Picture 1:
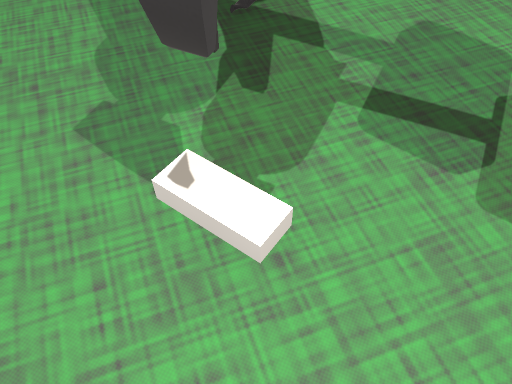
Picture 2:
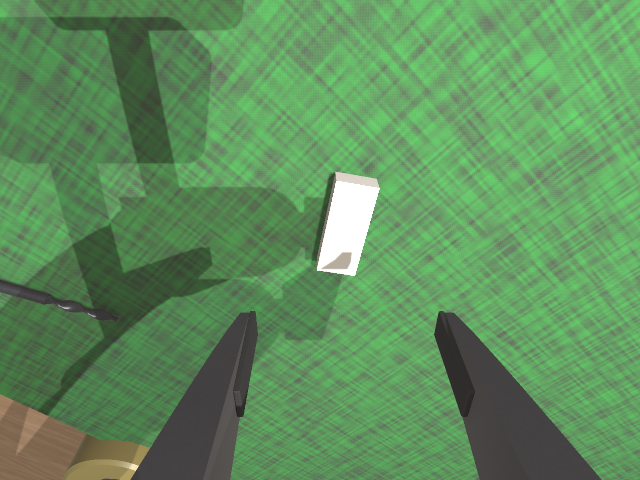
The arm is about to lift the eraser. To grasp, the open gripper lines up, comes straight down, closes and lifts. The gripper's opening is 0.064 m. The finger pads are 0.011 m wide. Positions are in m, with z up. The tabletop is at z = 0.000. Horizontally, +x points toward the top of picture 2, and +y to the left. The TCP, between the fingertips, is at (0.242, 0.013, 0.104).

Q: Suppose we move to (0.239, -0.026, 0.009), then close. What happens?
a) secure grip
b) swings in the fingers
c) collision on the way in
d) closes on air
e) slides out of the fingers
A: c

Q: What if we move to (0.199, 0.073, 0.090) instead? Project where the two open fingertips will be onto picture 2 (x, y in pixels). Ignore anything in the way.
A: (132, 372) and (277, 372)

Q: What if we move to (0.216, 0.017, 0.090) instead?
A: (256, 345) and (409, 345)
